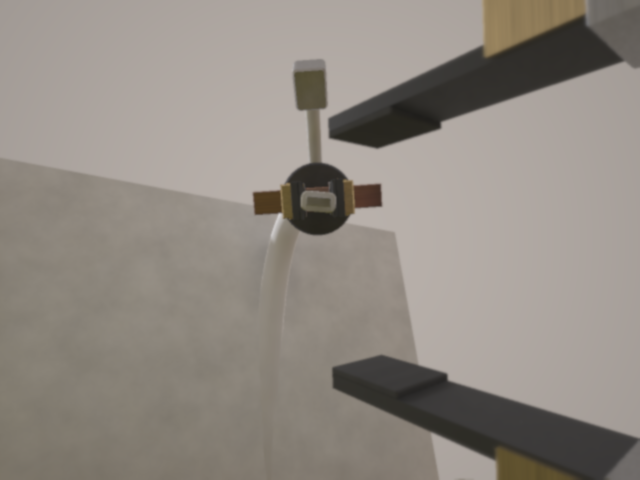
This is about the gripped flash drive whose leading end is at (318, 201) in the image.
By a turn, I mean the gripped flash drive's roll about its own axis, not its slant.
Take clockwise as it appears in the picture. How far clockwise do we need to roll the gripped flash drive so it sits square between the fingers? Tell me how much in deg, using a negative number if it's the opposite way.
-9

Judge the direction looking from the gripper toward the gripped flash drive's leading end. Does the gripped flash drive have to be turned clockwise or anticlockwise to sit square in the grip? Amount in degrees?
Clockwise, 9°

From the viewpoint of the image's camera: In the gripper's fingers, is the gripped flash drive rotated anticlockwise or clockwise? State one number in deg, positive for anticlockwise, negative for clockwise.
-9

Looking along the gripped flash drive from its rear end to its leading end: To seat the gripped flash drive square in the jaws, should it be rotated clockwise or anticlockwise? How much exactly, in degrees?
Clockwise, 9°
